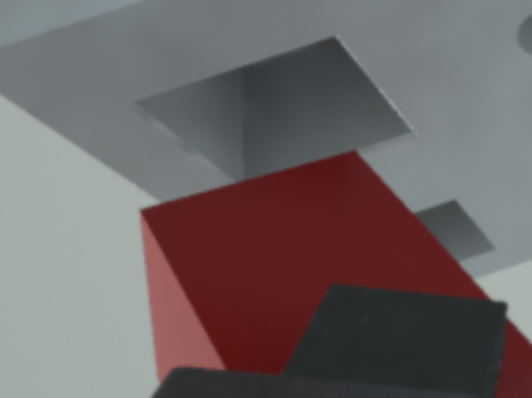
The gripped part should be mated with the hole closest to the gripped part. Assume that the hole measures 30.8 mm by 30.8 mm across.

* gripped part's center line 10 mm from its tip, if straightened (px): (260, 327)

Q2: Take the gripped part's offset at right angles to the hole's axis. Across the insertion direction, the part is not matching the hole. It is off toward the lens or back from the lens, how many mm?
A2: Back from the lens, 1.7 mm.
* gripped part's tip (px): (258, 261)

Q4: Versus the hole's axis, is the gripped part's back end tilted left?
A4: no
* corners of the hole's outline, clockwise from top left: (133, 105), (335, 39), (413, 135), (243, 191)

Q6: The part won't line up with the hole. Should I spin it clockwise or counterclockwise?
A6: Spin it 31° counterclockwise.

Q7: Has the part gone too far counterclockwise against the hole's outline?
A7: No

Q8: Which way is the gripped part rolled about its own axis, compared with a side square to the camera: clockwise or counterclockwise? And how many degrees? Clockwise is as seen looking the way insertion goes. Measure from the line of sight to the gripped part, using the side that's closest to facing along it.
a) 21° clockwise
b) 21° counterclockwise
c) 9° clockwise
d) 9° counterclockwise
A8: a
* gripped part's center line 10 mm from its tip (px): (285, 301)

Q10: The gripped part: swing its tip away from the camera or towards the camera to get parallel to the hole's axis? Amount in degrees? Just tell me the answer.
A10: towards, 25°
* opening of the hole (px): (285, 121)
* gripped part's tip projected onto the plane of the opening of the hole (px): (256, 129)
